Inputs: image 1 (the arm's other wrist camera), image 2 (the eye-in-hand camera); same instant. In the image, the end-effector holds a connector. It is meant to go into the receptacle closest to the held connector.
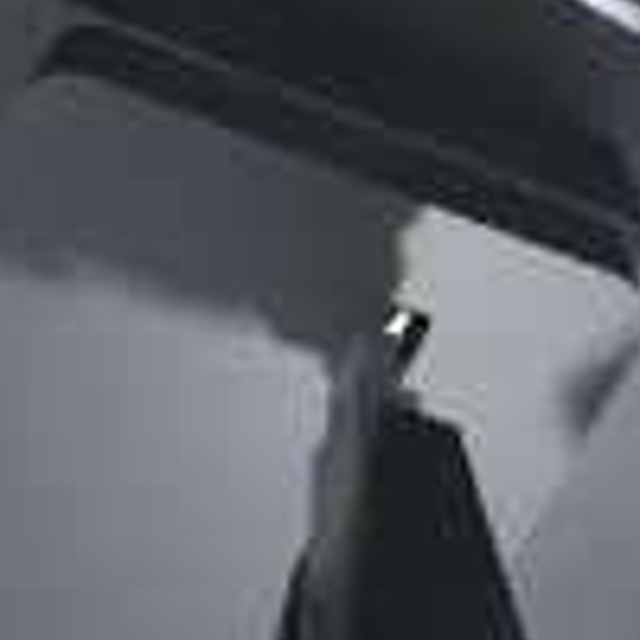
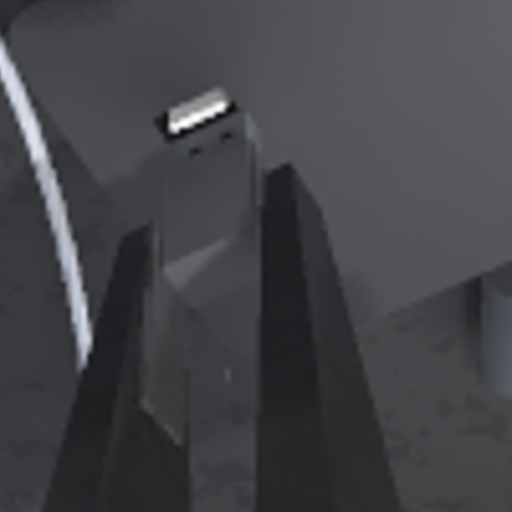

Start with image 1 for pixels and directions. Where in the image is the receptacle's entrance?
(394, 351)
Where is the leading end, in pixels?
(361, 365)
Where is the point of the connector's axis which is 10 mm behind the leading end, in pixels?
(363, 416)
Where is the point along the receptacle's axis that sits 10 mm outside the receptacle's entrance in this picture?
(396, 397)
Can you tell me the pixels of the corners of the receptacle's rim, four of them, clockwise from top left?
(395, 303), (435, 317), (393, 397), (354, 383)
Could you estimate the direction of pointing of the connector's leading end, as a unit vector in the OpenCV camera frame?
[-0.04, -0.46, 0.89]
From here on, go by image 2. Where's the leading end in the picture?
(217, 135)
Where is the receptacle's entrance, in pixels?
(195, 115)
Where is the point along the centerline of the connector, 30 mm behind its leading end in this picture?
(223, 250)
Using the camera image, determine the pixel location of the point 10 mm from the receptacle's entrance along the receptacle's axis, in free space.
(194, 152)
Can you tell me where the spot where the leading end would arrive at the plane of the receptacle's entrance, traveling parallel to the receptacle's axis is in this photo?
(217, 126)
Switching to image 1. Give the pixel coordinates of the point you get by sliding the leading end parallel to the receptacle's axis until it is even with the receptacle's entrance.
(361, 354)
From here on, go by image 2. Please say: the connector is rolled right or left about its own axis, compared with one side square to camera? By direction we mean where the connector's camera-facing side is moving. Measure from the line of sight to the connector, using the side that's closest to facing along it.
left
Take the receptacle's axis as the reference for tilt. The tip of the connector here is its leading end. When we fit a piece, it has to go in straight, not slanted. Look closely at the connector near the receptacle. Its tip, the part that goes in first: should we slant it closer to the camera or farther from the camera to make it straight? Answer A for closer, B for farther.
A
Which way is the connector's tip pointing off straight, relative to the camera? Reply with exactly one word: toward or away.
away
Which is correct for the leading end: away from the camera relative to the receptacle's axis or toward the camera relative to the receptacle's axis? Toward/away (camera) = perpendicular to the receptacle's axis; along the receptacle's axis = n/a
away
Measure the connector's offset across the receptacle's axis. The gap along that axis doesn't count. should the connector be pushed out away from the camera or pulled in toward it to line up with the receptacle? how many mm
pulled in toward the camera, 2.1 mm
